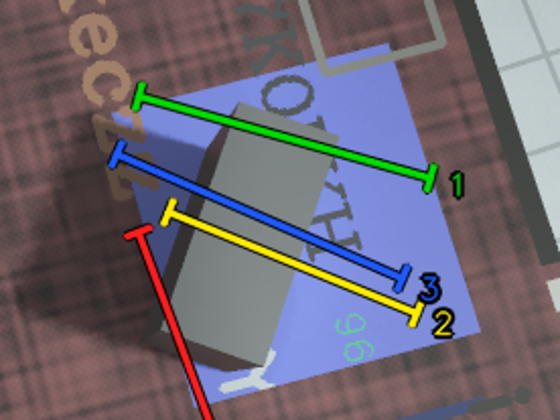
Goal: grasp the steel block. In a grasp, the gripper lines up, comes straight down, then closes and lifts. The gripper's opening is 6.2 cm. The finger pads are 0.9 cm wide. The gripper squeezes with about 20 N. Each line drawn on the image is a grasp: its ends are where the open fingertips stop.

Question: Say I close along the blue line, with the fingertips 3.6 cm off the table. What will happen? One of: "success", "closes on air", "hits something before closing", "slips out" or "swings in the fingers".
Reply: closes on air
